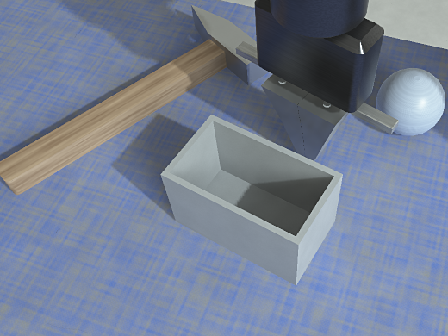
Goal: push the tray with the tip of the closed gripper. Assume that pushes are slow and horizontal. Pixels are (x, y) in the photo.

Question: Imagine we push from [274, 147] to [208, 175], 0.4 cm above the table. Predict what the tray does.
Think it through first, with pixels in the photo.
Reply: In the photo, it goes mostly left.
The center of mass is at [253, 203]. Projected to the push's height, it's at [254, 218].
The push's line passes above the center of mass.
Pushing left, above the center of mass, turns it counterclockwise.
Answer: It slides, and turns counterclockwise by about 30° (seen from above).
